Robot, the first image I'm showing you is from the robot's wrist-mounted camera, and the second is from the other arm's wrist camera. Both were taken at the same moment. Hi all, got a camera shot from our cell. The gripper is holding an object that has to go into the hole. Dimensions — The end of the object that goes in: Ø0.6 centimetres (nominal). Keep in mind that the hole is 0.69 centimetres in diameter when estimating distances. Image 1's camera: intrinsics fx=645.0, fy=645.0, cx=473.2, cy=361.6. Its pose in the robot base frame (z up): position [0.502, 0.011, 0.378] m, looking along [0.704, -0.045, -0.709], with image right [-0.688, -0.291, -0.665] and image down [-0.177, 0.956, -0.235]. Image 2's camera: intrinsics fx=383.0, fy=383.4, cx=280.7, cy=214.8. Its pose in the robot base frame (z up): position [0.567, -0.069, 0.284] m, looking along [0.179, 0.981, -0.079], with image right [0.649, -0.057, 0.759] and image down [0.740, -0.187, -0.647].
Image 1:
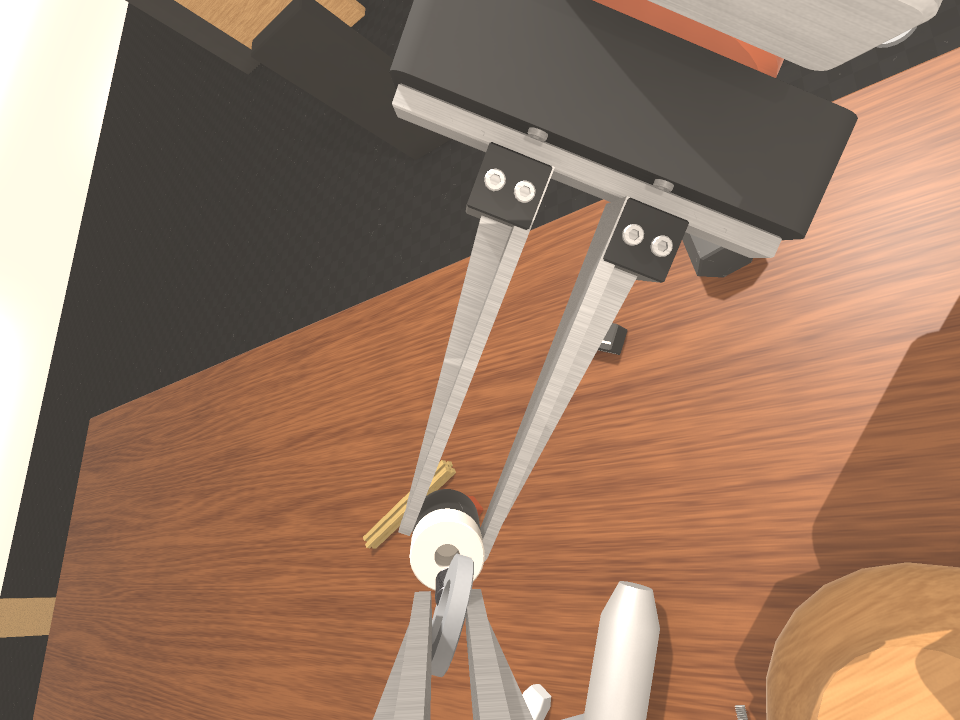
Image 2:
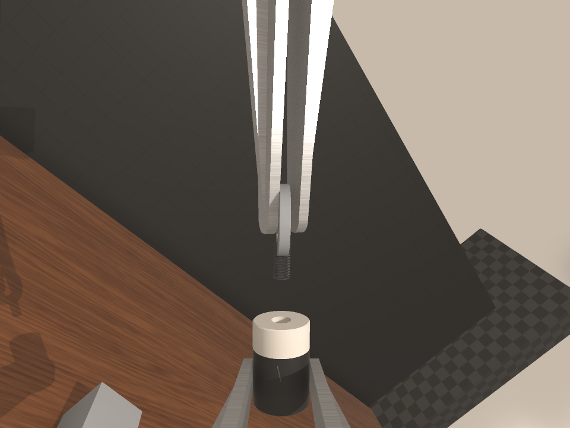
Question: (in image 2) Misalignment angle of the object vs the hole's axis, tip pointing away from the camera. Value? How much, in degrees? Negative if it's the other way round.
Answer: 4
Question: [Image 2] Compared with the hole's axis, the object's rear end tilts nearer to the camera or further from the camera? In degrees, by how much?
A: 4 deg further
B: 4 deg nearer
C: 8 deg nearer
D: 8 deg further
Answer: B
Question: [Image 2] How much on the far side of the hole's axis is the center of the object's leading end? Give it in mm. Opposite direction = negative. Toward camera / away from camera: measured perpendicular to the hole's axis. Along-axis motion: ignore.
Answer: -0.2
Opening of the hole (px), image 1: [447, 556]
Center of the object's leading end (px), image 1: [447, 579]
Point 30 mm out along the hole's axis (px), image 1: [448, 610]
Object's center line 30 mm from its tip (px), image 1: [449, 634]
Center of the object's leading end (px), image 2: [281, 277]
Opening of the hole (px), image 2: [281, 319]
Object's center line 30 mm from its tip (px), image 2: [283, 190]
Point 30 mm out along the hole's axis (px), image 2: [281, 233]
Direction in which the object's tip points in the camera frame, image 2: [-0.02, 0.99, 0.14]
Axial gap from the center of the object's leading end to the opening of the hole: 14.9 mm
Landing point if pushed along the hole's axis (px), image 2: [281, 319]
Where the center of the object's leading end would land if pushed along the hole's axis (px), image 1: [447, 555]
